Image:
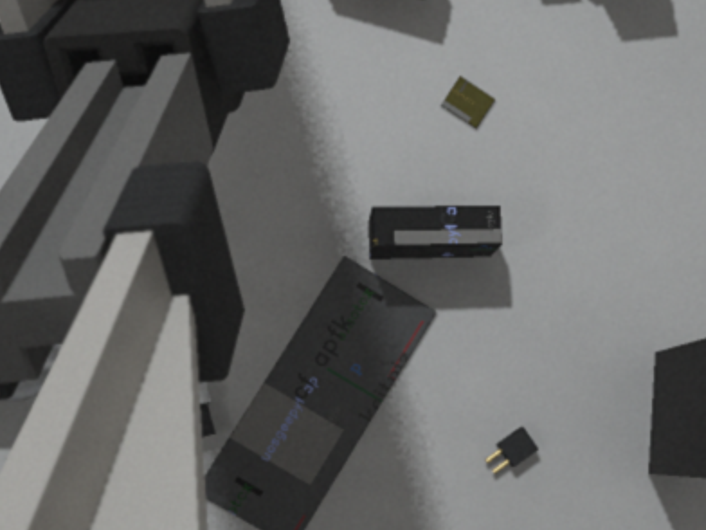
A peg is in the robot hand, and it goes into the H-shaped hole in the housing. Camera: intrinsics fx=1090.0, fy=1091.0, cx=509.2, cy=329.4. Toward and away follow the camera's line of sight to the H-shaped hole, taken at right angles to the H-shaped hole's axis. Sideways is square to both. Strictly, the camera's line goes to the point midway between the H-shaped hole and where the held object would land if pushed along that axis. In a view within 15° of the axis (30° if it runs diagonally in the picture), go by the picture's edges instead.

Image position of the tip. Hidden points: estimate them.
[152, 105]
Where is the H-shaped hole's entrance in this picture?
[131, 99]
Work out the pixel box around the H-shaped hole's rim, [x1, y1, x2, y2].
[68, 47, 191, 148]
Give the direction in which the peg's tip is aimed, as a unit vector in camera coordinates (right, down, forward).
[-0.08, -0.55, 0.83]
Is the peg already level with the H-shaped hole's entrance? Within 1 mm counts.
Yes
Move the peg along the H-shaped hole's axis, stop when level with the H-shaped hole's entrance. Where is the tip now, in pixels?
[152, 104]
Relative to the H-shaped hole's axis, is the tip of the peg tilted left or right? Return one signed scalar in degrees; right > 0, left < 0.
-1
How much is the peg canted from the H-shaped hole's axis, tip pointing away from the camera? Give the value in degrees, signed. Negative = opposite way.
2
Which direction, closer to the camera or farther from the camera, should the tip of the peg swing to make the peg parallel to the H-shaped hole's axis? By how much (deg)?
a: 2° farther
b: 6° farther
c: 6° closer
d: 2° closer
d
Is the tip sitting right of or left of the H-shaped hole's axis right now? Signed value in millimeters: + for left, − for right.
-3.5
